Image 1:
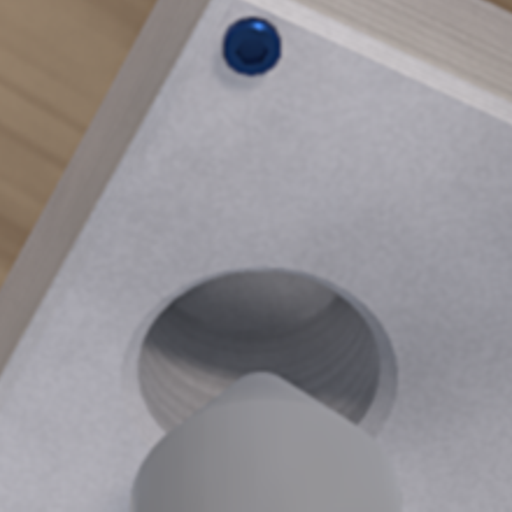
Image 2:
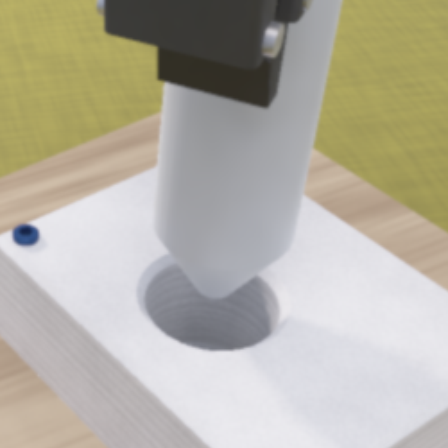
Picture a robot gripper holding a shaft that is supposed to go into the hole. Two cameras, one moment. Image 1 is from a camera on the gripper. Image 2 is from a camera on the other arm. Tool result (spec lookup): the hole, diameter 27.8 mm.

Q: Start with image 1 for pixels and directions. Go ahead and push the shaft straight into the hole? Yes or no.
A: Yes. It's lined up and straight, so push it straight in.
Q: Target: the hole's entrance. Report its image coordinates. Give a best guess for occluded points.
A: (259, 382)
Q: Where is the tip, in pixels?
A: (260, 398)
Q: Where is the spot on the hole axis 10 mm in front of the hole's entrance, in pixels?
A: (262, 444)
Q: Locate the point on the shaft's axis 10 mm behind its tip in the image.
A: (263, 462)
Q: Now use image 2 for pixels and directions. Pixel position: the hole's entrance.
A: (212, 296)
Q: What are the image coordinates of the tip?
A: (213, 286)
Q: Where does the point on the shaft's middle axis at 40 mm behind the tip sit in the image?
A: (237, 122)
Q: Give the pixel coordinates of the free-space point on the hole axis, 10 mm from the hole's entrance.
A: (218, 259)
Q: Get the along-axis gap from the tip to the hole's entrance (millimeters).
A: 3 mm
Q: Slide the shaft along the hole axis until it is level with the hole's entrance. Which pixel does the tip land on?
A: (212, 296)
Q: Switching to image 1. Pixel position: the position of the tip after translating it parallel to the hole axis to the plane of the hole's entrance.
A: (259, 382)
